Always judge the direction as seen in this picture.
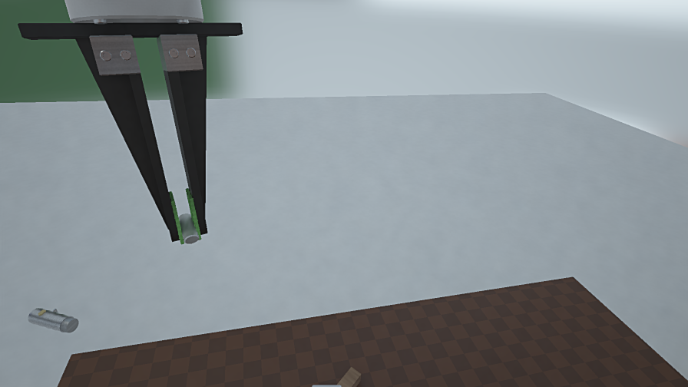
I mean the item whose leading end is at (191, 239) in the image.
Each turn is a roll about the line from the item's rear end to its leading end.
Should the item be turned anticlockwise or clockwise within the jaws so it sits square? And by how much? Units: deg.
Clockwise, 3 deg
